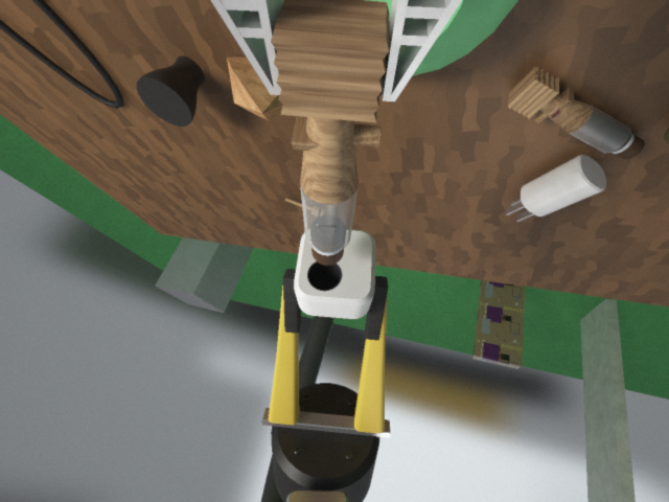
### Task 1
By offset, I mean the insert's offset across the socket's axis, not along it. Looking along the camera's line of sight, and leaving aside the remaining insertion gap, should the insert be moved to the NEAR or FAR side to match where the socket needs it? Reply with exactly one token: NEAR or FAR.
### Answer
NEAR
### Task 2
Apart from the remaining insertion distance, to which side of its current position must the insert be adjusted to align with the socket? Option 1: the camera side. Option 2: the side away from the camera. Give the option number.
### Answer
1
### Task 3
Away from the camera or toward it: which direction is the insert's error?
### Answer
Away from the camera.
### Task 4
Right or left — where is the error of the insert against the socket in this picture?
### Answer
Right
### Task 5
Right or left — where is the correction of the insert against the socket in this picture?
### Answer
Left
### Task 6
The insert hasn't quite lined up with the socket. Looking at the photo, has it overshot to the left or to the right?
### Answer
It has overshot to the right.
